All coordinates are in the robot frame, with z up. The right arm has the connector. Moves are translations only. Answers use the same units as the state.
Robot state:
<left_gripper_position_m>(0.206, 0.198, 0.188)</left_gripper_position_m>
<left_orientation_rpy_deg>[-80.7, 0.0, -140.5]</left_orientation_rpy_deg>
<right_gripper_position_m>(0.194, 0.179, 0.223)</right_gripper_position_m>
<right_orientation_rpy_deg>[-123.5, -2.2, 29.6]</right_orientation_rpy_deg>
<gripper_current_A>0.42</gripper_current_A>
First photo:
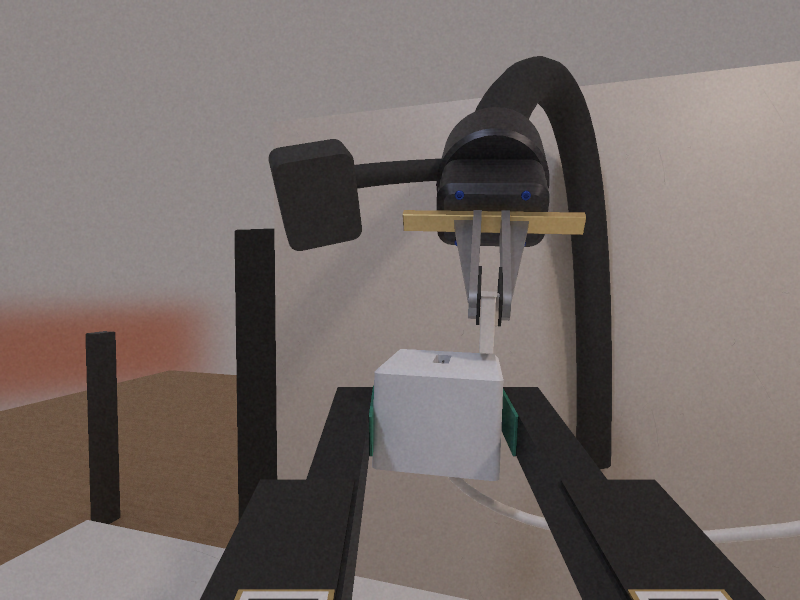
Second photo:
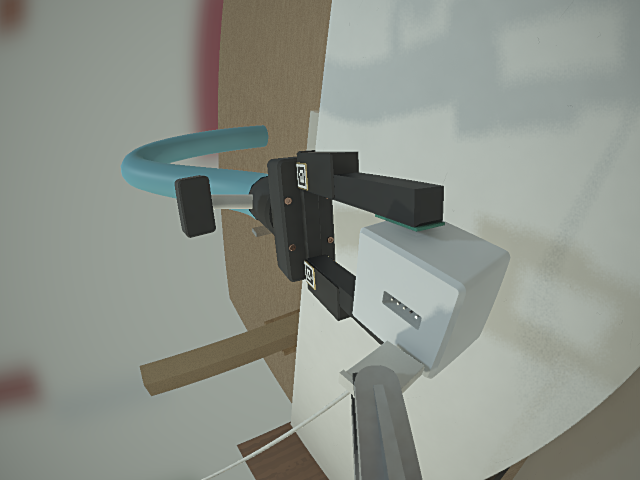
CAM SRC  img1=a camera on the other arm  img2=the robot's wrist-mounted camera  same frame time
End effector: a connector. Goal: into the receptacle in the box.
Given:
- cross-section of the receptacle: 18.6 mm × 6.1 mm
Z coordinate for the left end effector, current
0.188 m
